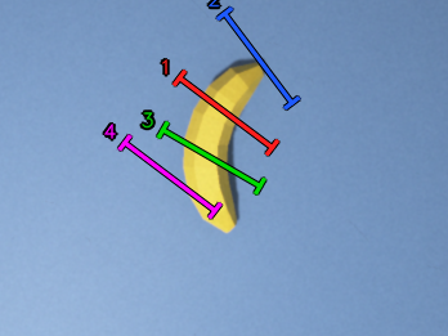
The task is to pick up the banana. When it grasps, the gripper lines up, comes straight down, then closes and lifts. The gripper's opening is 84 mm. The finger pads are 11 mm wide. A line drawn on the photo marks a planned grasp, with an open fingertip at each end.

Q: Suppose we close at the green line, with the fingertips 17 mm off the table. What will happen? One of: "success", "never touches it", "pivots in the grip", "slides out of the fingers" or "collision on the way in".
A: slides out of the fingers
